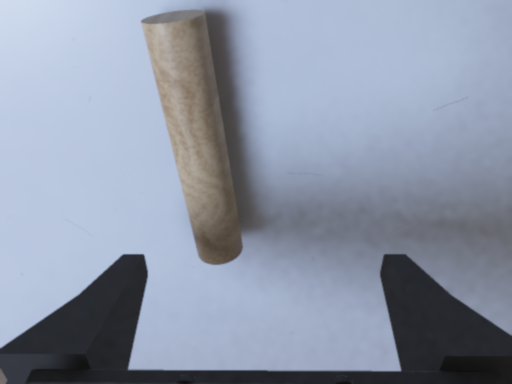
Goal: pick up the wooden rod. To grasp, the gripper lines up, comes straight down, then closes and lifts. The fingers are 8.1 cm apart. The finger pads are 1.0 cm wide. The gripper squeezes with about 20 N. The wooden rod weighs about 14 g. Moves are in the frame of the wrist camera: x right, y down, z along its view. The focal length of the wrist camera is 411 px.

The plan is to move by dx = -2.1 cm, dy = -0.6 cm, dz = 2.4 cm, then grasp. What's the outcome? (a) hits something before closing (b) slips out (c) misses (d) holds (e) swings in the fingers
d
